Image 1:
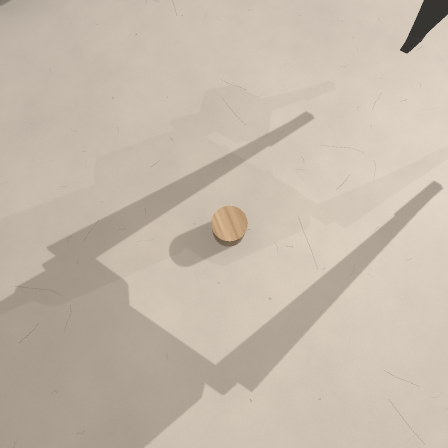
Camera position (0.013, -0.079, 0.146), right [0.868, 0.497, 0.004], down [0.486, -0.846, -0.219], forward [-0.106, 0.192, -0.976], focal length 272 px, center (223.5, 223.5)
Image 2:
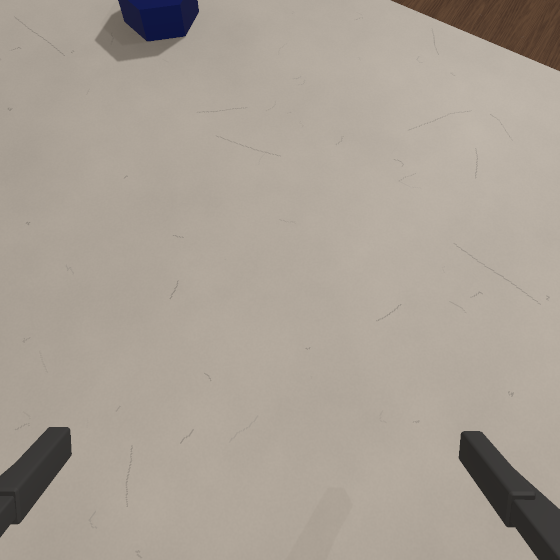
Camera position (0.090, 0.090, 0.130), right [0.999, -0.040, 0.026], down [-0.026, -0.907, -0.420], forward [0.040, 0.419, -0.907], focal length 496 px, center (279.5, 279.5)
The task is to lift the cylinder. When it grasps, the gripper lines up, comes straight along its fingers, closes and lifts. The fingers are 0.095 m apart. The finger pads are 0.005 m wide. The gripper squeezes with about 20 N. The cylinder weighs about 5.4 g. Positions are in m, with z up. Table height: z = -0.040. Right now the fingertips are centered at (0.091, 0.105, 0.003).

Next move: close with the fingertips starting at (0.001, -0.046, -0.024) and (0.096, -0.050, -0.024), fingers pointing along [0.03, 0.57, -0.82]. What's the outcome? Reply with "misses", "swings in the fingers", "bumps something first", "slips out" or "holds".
bumps something first
